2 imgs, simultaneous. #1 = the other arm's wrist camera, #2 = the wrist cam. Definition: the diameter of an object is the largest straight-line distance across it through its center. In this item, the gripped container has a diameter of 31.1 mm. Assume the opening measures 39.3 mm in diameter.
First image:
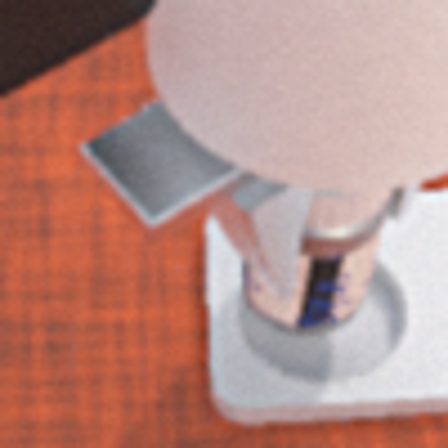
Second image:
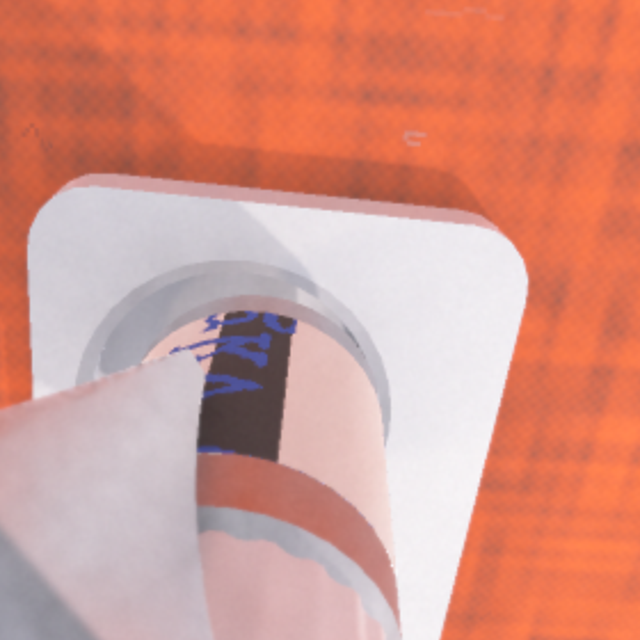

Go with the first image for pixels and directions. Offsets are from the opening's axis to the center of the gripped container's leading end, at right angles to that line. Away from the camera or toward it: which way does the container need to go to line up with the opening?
toward

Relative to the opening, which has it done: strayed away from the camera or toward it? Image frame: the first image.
away

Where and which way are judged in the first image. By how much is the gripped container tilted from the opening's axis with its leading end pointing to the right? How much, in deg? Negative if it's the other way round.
-3

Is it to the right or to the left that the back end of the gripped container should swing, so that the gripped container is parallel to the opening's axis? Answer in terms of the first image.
left

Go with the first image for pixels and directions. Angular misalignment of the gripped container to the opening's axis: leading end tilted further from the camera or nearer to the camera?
further

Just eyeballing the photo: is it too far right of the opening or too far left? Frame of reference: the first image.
It's too far left.
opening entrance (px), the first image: (323, 309)
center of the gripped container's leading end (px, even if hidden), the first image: (303, 285)
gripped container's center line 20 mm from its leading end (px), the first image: (311, 243)
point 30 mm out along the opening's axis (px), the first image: (330, 242)
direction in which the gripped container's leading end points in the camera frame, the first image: [-0.04, 0.71, 0.70]
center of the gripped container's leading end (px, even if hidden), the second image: (256, 409)
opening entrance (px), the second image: (232, 419)
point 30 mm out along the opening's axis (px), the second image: (223, 536)
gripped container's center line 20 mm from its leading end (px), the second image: (242, 491)
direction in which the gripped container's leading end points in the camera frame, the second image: [0.06, -0.55, 0.83]
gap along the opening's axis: 7.5 mm
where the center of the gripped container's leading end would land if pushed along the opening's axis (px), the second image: (257, 386)
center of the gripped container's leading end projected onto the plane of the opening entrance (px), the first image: (301, 300)

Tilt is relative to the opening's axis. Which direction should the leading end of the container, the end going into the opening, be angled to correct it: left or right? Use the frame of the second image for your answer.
left
